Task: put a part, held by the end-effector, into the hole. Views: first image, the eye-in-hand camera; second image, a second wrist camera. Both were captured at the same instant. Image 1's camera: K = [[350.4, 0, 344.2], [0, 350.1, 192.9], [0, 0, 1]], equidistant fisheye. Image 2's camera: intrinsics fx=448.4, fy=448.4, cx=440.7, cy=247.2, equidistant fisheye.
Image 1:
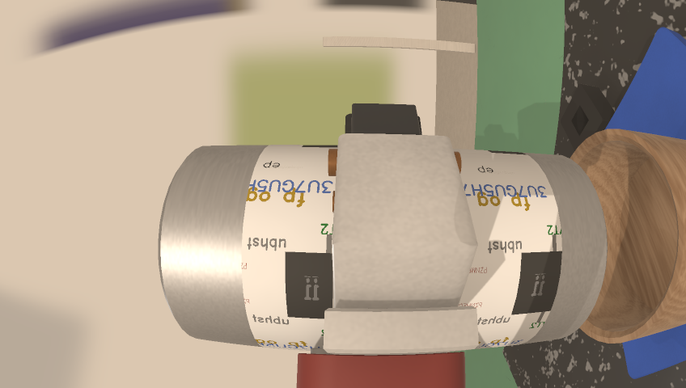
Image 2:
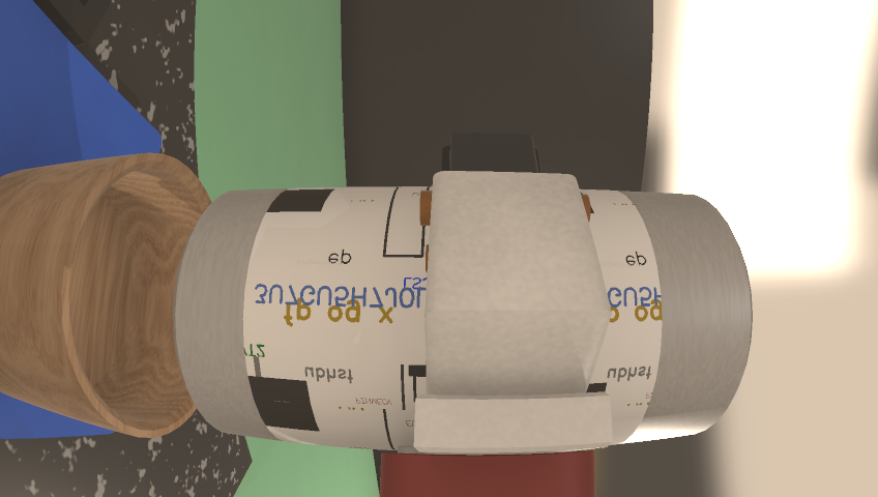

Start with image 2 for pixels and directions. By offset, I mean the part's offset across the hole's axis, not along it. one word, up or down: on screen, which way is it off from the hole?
down

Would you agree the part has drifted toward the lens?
Yes

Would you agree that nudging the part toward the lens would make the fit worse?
Yes
